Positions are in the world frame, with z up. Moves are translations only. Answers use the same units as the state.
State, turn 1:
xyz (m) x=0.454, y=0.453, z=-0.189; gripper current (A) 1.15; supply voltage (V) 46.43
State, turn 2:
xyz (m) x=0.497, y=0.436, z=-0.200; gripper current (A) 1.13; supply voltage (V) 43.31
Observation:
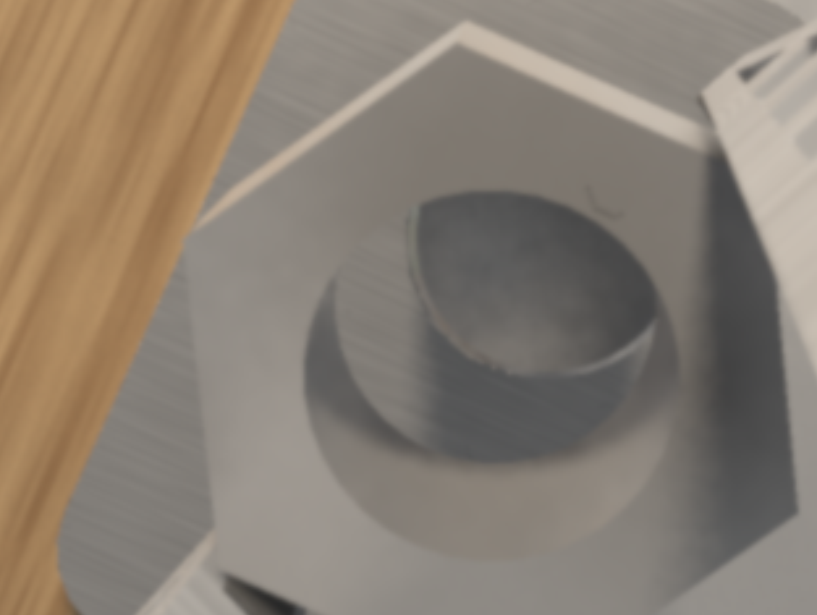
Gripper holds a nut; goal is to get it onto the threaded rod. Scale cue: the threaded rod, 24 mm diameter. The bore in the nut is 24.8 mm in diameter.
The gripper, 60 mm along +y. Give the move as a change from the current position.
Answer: x=0.000, y=0.060, z=0.000
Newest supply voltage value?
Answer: 43.31 V
